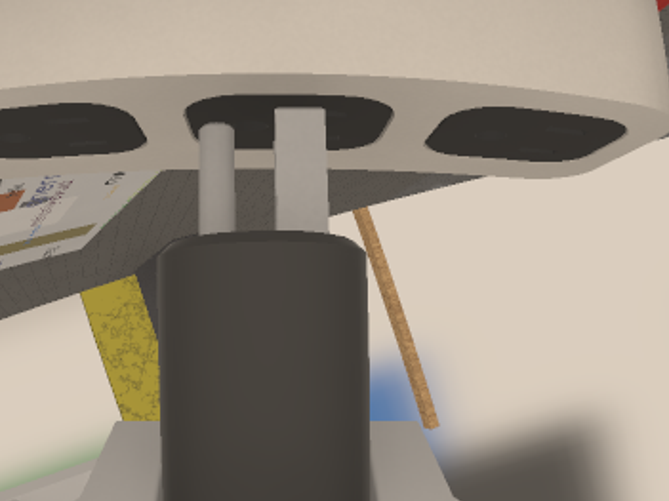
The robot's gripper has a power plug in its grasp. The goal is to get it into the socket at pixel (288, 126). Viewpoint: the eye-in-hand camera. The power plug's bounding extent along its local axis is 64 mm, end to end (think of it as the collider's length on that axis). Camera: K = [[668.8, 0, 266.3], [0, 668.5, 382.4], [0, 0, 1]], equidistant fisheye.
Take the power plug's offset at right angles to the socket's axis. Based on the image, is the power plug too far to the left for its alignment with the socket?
Yes
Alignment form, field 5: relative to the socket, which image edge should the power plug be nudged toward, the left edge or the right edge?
Right edge
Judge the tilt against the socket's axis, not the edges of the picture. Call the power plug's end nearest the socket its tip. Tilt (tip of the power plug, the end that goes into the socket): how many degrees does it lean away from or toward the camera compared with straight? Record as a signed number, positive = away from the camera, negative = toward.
2°
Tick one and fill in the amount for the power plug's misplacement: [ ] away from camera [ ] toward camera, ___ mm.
Toward camera, 13.9 mm
